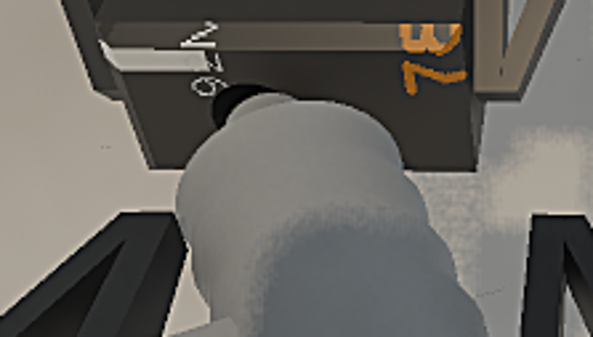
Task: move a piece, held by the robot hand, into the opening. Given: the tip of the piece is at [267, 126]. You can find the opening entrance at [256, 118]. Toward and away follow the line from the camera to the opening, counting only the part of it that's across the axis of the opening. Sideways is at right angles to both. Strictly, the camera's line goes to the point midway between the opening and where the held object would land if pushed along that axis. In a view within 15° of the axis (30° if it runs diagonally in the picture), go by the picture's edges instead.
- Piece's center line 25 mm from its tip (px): [334, 295]
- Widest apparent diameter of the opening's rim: 93 px
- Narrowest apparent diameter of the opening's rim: 64 px
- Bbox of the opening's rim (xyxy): [211, 83, 301, 151]
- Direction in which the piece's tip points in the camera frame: [-0.41, -0.64, 0.65]
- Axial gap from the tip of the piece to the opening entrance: 3.5 mm
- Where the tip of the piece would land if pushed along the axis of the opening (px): [274, 104]

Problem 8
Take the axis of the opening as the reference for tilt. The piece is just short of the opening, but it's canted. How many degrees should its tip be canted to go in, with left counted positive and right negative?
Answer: -22.7°

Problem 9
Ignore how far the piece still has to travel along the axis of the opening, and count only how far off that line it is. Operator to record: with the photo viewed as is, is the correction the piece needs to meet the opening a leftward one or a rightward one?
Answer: Leftward

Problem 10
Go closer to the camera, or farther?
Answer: Farther.

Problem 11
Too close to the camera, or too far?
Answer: Too close.

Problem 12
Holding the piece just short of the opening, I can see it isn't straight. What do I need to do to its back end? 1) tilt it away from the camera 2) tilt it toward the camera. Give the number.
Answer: 1

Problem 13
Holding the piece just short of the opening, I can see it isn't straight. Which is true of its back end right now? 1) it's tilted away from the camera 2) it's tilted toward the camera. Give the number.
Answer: 2
